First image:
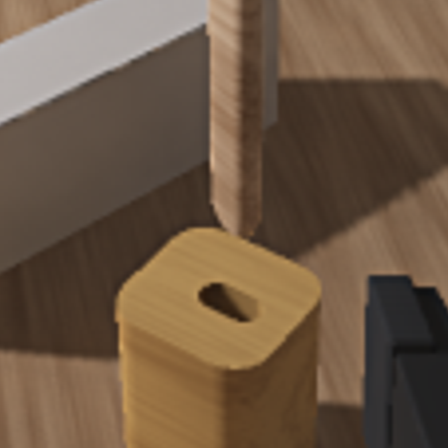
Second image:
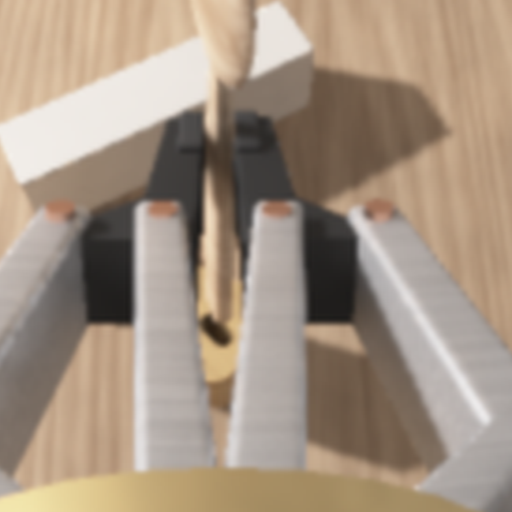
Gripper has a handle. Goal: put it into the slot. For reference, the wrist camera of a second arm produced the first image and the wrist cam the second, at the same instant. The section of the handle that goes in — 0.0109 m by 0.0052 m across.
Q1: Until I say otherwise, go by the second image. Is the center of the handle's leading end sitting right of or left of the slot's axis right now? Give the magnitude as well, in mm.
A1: right, 1 mm
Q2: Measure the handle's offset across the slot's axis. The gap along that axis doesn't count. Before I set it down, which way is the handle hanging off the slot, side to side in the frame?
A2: Right
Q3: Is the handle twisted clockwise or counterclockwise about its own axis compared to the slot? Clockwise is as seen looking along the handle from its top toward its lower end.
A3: clockwise
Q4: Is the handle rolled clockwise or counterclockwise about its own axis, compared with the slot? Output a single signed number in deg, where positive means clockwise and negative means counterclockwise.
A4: 23
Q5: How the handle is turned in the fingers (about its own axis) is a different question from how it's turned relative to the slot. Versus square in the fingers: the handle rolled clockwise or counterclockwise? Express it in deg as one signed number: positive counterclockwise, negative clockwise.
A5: 20
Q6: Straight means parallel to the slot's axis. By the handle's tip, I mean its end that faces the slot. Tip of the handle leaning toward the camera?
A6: Yes
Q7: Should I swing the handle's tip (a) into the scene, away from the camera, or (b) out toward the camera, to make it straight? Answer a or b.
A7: a
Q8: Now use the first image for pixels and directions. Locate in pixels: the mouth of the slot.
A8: [230, 302]
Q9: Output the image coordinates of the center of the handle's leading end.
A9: [236, 228]
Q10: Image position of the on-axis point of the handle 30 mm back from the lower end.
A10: [236, 74]
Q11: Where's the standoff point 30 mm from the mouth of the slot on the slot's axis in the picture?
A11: [229, 169]
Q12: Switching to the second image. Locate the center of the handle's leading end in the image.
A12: [219, 311]
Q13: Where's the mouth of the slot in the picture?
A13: [216, 329]
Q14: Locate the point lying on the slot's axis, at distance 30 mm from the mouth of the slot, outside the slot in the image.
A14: [213, 299]
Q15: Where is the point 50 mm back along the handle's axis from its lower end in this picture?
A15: [219, 225]
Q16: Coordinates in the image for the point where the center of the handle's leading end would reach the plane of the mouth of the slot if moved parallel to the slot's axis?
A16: [221, 327]
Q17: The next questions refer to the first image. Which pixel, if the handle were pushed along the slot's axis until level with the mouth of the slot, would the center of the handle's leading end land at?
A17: [237, 297]
